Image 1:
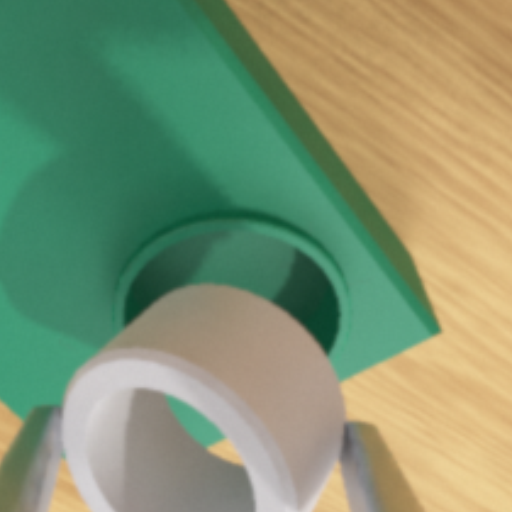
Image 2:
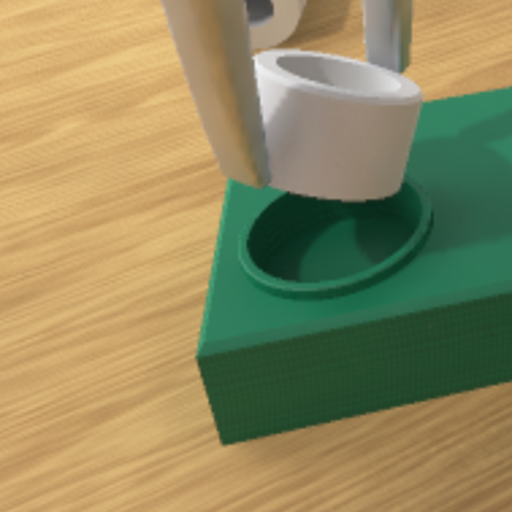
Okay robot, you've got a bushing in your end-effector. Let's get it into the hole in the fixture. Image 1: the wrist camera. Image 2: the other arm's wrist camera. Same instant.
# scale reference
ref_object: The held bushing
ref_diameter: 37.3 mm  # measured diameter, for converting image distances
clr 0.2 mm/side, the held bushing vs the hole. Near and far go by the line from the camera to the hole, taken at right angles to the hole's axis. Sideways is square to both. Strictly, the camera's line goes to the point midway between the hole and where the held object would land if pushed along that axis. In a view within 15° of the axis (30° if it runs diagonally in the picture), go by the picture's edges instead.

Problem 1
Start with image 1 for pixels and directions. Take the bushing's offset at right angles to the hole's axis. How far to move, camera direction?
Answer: 2.6 mm toward the camera.
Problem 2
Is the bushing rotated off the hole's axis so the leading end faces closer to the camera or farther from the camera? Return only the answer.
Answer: Farther
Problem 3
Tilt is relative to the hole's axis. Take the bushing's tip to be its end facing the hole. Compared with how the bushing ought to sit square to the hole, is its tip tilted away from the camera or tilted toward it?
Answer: Away from the camera
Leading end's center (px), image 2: (315, 168)
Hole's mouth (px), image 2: (336, 222)
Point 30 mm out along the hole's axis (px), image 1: (236, 462)
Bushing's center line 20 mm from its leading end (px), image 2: (337, 79)
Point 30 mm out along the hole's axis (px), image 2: (311, 108)
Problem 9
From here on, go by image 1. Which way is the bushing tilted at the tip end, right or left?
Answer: Right
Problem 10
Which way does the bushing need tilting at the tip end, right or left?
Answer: Left
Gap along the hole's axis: 14.0 mm
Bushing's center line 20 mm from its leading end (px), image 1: (170, 469)
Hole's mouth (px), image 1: (230, 321)
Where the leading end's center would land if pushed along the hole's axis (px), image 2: (326, 220)
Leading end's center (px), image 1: (232, 392)
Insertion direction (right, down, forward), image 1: [0.05, -0.46, 0.89]
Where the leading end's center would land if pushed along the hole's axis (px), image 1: (230, 333)
